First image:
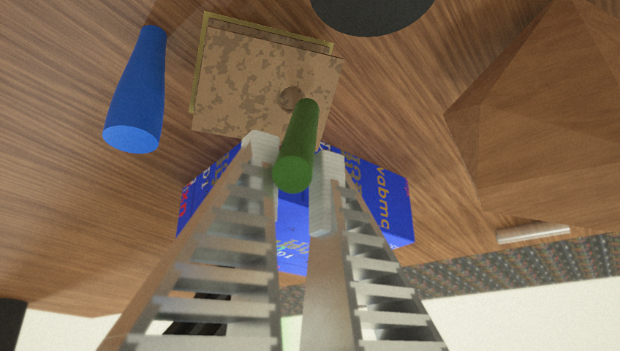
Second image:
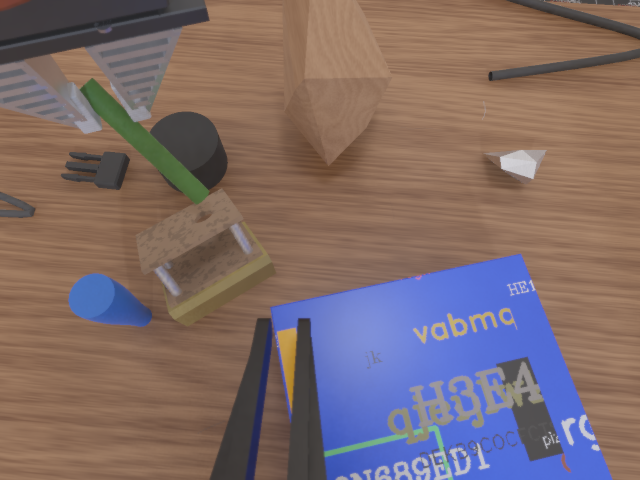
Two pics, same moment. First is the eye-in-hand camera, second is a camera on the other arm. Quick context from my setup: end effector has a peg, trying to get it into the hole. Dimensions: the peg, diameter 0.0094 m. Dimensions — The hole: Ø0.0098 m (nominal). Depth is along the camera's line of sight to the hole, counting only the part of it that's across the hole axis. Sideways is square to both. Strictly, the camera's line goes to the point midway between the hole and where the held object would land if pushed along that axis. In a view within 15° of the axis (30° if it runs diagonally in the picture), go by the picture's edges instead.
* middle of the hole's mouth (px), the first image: [291, 99]
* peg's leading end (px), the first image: [306, 110]
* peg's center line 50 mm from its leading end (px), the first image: [297, 152]
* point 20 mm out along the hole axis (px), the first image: [300, 116]
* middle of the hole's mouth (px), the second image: [202, 215]
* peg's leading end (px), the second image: [202, 197]
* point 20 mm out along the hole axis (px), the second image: [182, 183]
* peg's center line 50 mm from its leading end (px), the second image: [118, 117]
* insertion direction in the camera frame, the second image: [0.33, 0.75, 0.57]
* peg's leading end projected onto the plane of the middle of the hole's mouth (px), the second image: [210, 212]
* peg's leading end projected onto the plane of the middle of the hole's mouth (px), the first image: [302, 103]
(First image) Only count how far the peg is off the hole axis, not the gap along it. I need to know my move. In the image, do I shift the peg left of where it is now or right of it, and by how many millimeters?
Left of it, 2.9 mm
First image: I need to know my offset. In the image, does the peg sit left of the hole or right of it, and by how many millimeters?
Right of it, 2.9 mm
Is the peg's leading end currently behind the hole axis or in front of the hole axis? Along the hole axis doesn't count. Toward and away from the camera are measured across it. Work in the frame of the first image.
behind
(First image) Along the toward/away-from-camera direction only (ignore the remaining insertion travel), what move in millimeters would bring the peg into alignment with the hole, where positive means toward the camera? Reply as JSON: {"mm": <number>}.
{"mm": 3.4}
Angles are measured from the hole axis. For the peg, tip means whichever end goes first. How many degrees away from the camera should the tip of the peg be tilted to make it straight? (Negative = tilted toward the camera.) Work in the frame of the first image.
-12°
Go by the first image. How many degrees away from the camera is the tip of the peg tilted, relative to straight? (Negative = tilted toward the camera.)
12°
